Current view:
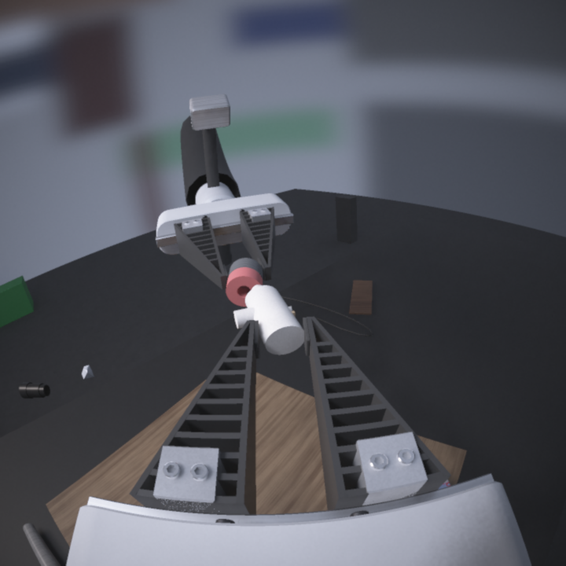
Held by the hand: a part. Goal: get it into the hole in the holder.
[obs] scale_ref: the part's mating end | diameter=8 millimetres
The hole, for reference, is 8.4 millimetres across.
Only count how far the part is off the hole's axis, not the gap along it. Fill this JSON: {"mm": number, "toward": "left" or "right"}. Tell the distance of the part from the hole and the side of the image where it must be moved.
{"mm": 8.1, "toward": "left"}
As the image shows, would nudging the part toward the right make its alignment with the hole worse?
Yes
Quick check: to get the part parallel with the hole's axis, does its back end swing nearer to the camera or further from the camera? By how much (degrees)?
7° further
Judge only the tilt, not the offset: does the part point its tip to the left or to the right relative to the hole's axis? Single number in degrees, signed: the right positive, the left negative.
-15
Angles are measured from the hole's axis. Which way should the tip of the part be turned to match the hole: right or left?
Right
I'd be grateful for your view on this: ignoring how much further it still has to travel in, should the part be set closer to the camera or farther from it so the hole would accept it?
farther
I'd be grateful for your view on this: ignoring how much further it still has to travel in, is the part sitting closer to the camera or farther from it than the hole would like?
closer
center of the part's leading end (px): (257, 290)
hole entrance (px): (244, 291)
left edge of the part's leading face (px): (251, 290)
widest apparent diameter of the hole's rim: 14 px
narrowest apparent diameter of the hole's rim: 11 px
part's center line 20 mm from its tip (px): (267, 307)
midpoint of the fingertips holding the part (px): (281, 326)
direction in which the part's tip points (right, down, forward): [-0.32, -0.43, 0.84]
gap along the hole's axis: 0.83 cm
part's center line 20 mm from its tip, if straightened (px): (256, 311)
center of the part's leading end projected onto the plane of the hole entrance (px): (258, 282)
